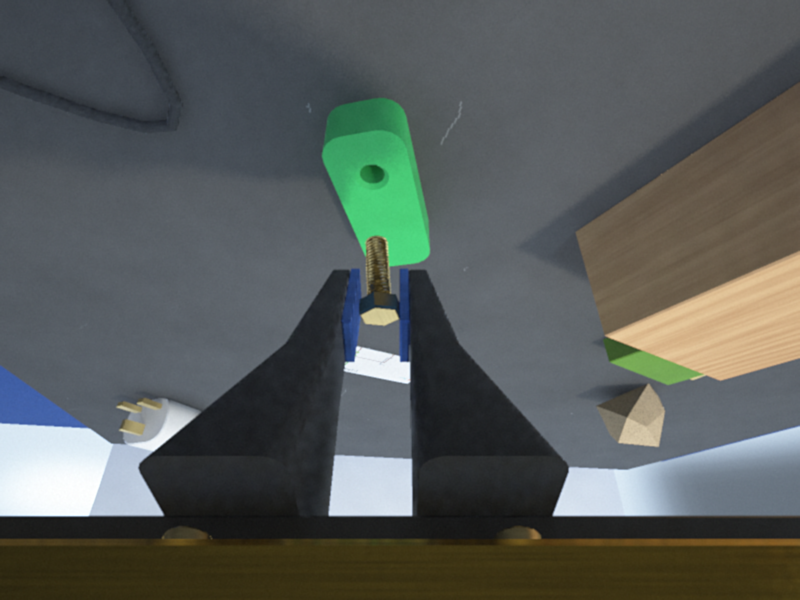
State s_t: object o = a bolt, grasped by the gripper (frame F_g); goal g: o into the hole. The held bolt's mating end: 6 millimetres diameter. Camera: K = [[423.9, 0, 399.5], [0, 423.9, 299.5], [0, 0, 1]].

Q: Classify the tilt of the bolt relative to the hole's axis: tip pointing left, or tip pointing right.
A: left
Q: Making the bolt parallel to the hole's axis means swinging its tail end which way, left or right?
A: left
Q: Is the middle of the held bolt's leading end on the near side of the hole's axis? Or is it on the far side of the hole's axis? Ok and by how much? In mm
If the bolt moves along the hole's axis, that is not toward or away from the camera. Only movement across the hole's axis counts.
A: 2 mm to the near side
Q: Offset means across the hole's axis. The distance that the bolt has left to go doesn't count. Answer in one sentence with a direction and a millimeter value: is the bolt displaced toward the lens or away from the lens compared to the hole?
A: It is displaced 2 mm toward the lens.
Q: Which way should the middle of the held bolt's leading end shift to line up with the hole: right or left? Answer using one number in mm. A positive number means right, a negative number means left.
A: -2
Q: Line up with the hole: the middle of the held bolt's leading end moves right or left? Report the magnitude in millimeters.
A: 2 mm left
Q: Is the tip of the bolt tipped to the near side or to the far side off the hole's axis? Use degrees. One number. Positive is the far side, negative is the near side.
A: -2
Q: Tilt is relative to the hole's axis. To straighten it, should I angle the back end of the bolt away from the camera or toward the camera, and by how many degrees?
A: Toward the camera, 2 degrees
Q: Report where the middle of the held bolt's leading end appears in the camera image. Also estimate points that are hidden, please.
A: (376, 241)
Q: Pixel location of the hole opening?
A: (372, 177)
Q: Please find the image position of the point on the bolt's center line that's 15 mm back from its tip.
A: (378, 290)
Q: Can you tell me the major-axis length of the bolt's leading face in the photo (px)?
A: 22
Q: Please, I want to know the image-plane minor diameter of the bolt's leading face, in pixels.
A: 13
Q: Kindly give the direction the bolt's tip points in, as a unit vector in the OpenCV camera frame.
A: [-0.07, -0.87, 0.49]
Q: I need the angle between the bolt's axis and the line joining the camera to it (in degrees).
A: 53
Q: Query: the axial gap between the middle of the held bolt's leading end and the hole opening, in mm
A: 26
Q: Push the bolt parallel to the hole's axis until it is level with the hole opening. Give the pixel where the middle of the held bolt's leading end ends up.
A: (379, 173)
